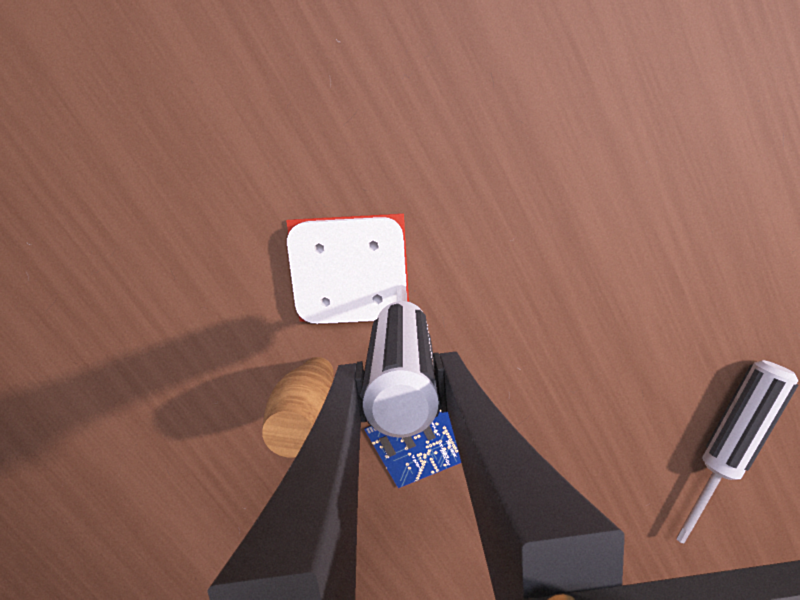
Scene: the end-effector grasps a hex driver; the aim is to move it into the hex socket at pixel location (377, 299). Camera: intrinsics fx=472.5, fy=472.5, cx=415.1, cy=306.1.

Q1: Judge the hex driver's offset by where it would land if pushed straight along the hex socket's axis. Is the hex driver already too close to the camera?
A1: Yes

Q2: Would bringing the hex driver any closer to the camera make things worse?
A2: Yes

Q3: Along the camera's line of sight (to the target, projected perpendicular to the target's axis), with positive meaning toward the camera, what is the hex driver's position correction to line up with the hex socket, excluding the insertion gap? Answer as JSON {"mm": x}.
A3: {"mm": -9}

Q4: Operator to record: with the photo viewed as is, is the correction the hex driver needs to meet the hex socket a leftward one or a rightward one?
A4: Leftward
